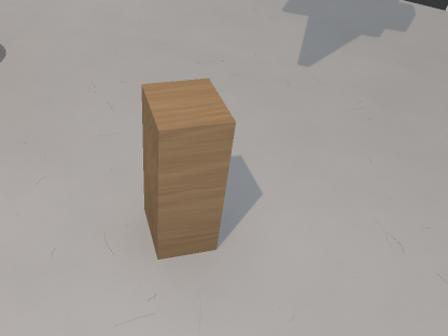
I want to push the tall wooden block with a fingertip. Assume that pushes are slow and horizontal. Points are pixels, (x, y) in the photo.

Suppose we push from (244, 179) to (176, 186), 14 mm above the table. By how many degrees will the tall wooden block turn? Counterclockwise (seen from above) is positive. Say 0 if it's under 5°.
36

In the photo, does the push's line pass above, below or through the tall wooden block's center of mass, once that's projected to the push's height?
Above it

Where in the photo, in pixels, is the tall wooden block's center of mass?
(182, 173)

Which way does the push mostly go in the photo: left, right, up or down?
left
